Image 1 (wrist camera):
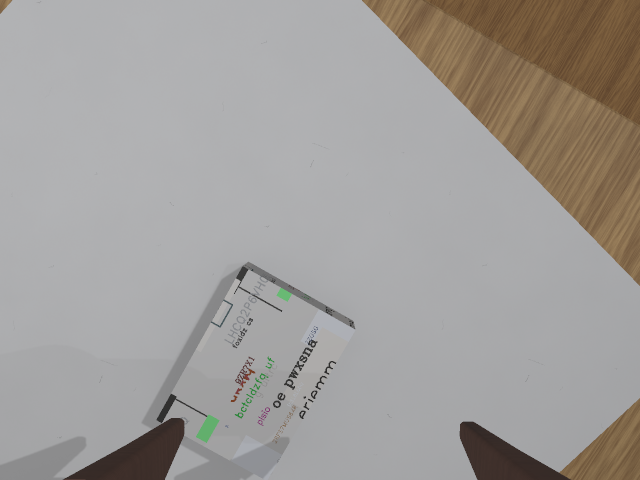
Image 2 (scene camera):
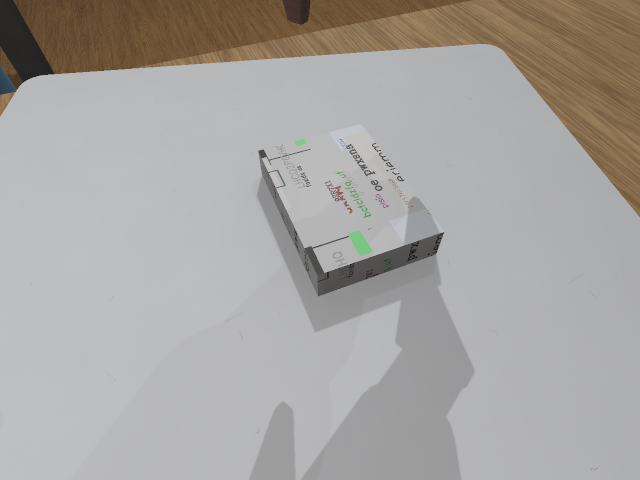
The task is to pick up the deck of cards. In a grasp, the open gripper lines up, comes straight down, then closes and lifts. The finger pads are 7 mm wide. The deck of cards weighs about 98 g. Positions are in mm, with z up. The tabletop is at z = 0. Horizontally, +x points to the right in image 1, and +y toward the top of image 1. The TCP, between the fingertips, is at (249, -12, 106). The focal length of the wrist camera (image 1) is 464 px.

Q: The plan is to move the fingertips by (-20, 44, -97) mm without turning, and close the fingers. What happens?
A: A finger catches its edge, and pushes it aside.
